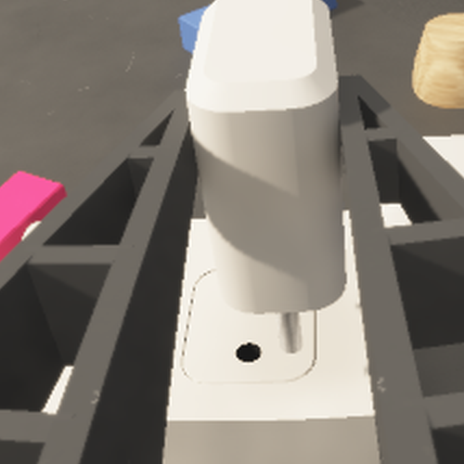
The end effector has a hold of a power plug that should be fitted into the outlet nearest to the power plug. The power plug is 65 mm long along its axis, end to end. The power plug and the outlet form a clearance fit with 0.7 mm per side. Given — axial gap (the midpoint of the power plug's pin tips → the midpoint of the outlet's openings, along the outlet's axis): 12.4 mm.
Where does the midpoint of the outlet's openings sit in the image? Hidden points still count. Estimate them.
[251, 321]

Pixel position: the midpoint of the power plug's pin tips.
[290, 312]

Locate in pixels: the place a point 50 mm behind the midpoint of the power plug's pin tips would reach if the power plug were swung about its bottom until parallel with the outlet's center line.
[258, 108]

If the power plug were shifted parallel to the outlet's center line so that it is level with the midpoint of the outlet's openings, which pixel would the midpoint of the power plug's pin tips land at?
[297, 350]

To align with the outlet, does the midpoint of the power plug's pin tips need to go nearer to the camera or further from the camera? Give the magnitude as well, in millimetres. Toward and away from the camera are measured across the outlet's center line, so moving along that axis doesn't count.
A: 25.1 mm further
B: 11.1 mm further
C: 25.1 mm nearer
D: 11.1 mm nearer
B

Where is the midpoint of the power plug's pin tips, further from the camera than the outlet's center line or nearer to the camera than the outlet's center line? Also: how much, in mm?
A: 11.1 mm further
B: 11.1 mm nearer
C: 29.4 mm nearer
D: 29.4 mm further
B

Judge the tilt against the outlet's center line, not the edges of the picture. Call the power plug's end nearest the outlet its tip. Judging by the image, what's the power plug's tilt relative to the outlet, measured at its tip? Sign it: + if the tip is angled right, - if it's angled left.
-2°

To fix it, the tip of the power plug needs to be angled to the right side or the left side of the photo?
It needs to be angled to the right side.

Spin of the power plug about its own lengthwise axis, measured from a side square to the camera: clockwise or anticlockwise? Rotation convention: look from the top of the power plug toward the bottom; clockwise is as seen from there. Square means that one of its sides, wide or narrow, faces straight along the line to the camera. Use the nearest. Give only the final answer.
Clockwise
